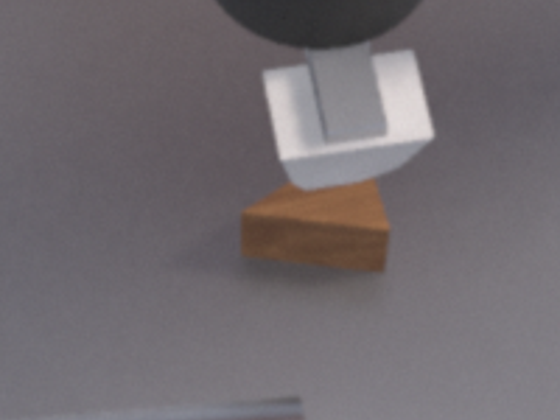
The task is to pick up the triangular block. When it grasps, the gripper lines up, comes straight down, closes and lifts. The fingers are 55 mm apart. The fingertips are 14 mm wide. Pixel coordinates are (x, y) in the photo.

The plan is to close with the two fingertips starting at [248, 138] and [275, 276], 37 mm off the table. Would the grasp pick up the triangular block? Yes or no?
No
